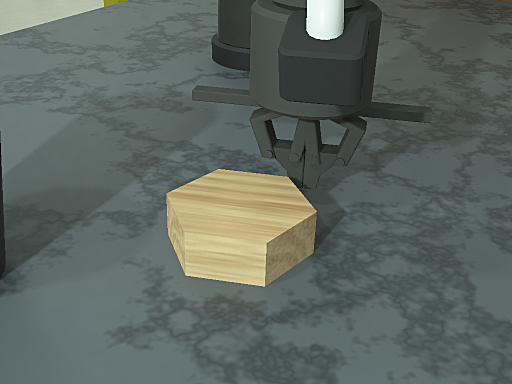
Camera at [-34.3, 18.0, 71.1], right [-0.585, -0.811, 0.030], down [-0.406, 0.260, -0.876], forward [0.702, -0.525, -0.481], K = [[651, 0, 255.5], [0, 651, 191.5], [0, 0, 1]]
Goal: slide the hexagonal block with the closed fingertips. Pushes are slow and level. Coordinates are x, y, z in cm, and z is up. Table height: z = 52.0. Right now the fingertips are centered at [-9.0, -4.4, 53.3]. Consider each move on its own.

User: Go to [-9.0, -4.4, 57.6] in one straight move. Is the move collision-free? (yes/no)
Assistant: yes

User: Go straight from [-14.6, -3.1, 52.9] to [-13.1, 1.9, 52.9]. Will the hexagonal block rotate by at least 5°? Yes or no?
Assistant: Yes

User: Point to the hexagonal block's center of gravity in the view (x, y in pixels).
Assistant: [239, 223]

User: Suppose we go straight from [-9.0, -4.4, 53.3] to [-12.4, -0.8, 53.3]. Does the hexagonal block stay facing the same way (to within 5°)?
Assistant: No

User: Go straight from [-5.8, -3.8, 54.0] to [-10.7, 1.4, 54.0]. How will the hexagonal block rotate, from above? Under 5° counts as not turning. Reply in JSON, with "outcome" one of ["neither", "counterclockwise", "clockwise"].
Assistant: {"outcome": "neither"}

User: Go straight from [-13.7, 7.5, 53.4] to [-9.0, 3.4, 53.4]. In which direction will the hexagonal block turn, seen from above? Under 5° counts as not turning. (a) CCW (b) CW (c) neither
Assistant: b

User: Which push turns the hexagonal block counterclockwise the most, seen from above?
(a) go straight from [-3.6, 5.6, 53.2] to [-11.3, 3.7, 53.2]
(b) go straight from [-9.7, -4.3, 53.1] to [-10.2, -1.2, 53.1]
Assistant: (a)
